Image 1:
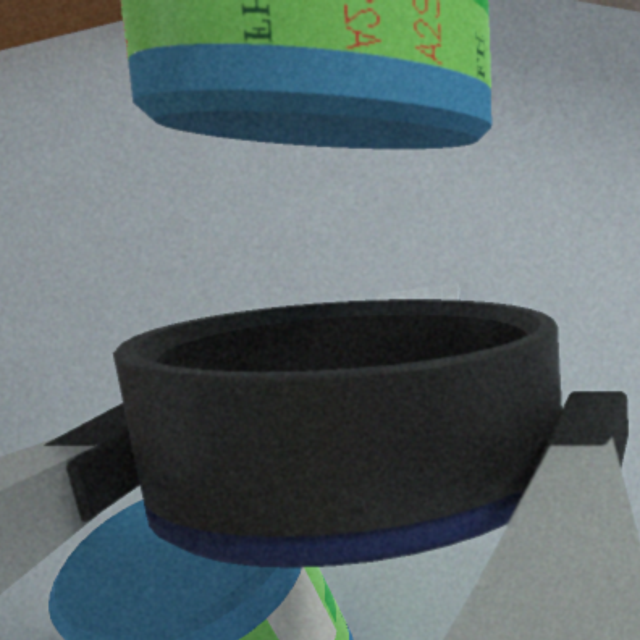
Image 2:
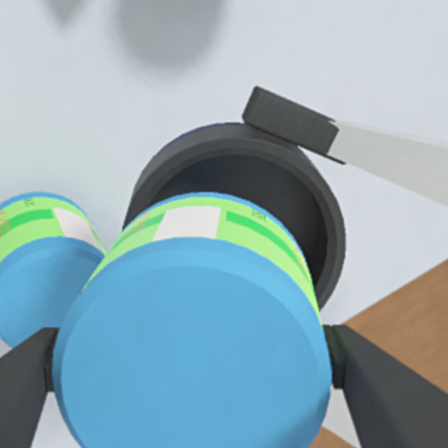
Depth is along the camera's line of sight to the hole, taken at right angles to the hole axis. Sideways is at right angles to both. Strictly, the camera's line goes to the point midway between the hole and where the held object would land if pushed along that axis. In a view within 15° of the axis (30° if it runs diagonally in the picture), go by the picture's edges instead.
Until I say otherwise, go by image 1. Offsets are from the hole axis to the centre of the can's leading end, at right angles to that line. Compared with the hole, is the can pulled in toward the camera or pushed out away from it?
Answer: Pushed out

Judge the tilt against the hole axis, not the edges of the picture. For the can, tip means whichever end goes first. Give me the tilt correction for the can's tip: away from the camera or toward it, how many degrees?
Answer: Away from the camera, 5°

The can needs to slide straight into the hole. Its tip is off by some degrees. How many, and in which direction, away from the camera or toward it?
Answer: 5 degrees, toward the camera.

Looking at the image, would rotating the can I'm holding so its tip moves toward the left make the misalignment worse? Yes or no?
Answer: Yes

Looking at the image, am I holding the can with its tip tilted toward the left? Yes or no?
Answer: Yes

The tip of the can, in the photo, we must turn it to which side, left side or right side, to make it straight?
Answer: right
